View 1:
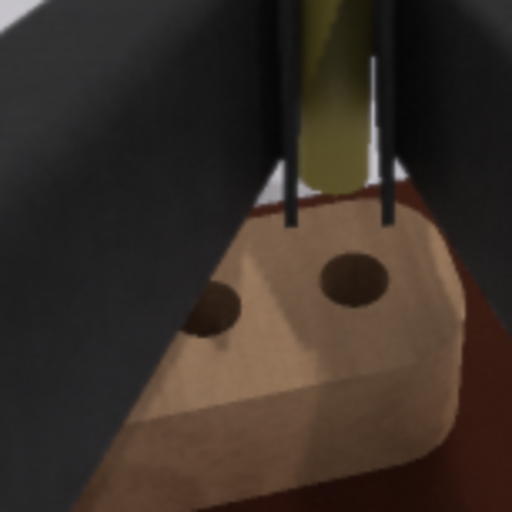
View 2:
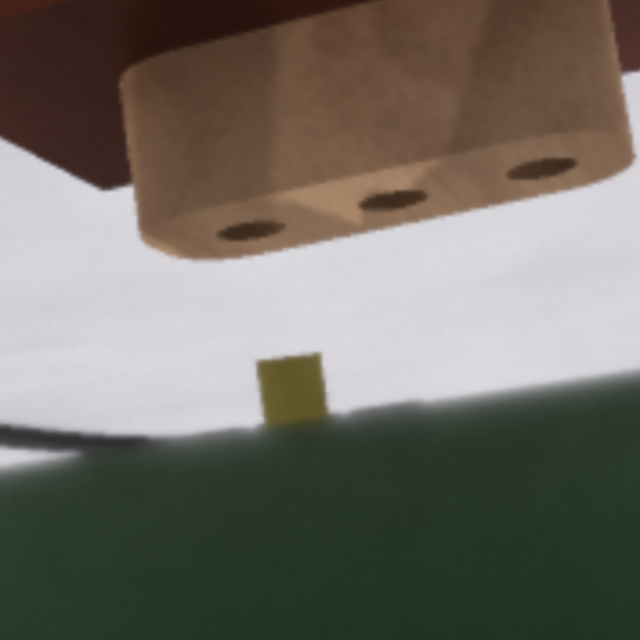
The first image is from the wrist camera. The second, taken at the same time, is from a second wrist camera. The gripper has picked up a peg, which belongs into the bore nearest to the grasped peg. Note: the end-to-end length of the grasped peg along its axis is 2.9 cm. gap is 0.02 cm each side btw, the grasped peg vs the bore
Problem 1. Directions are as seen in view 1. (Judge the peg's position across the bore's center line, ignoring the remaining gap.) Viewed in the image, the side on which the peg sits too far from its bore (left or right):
Left
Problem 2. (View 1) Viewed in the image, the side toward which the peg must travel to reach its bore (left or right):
Right
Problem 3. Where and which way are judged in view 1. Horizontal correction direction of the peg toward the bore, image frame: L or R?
R
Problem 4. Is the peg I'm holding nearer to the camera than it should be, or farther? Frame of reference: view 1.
It's farther than it should be.
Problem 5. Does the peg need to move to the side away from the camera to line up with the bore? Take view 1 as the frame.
No
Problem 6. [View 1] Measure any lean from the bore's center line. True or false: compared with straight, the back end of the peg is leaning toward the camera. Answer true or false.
false
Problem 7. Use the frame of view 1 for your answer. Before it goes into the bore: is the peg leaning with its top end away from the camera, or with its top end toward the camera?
away
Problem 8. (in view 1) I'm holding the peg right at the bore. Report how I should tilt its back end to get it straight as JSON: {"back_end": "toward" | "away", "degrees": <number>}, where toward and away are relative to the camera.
{"back_end": "toward", "degrees": 10}
